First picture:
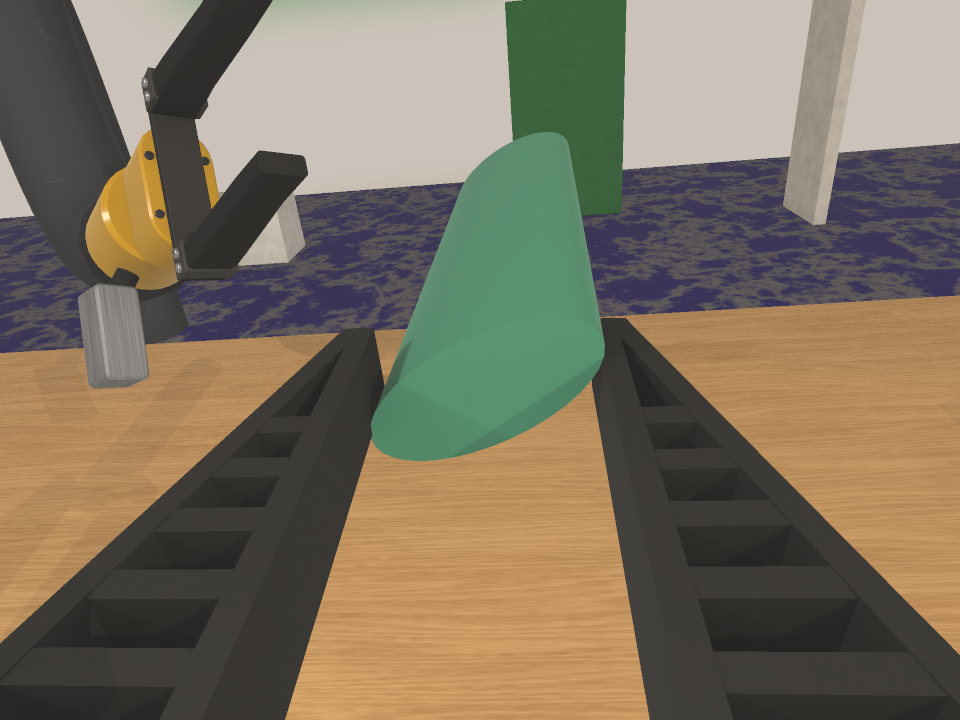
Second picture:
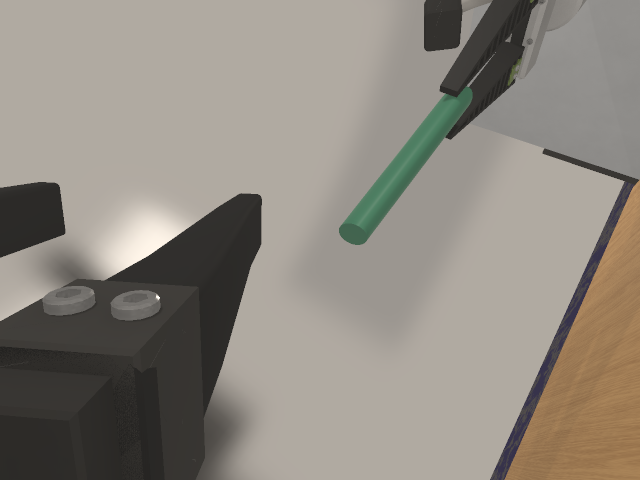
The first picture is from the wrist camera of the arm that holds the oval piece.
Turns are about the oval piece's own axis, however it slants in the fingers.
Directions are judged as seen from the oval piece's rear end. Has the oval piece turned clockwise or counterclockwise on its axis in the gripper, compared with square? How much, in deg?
29° counterclockwise
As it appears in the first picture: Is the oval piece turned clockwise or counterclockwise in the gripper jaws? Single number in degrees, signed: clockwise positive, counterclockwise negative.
-29
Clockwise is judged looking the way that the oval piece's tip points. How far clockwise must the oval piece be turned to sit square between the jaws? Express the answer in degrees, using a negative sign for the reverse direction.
29
